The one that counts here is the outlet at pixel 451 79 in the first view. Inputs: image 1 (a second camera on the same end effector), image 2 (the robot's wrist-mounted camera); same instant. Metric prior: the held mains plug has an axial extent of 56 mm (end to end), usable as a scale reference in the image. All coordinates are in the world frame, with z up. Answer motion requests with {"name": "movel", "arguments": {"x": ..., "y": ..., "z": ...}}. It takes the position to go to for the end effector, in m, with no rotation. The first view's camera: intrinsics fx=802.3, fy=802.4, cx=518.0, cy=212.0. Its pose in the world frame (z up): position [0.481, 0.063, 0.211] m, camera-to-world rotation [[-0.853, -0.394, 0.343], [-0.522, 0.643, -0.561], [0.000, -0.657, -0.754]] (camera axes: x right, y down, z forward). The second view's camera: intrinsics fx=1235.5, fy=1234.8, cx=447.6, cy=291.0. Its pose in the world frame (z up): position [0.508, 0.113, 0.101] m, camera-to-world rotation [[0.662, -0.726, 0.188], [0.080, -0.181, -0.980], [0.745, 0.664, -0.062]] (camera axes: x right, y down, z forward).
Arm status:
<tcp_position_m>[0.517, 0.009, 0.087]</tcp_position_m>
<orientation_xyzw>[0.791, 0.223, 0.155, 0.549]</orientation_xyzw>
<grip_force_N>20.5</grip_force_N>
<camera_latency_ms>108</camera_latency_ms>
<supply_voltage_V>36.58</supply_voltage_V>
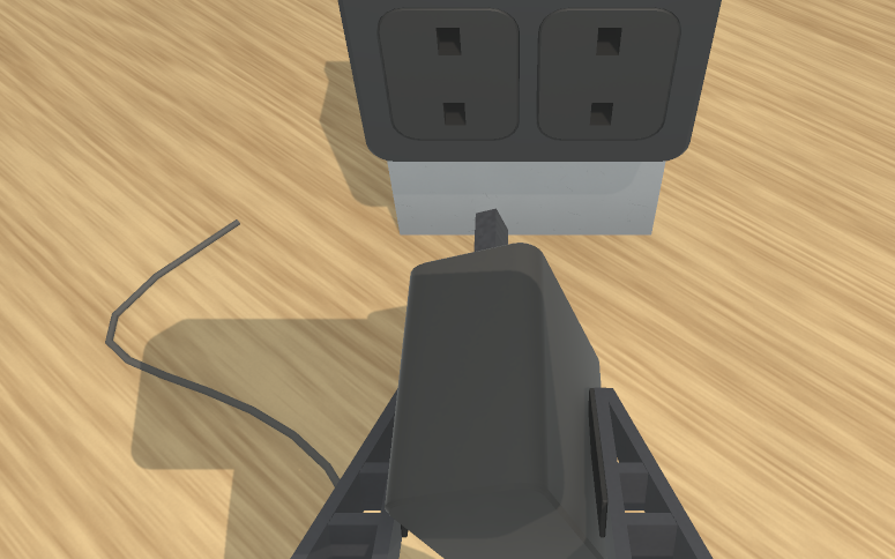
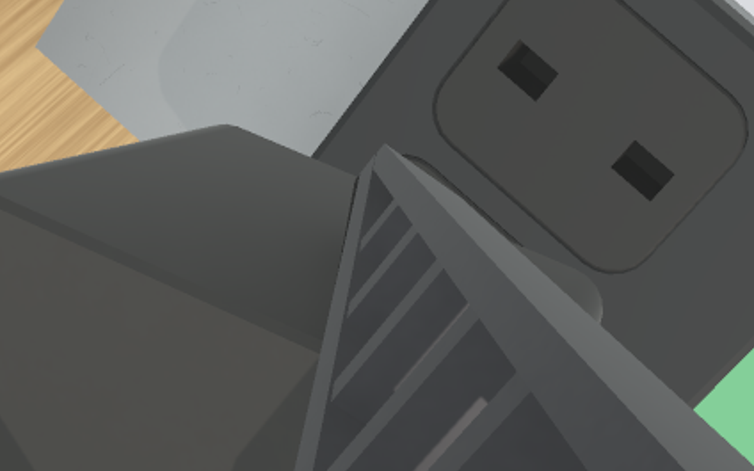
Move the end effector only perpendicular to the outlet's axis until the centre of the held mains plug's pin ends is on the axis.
{"name": "movel", "arguments": {"x": 0.529, "y": 0.017, "z": 0.087}}

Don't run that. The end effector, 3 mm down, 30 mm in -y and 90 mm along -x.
{"name": "movel", "arguments": {"x": 0.427, "y": -0.021, "z": 0.084}}
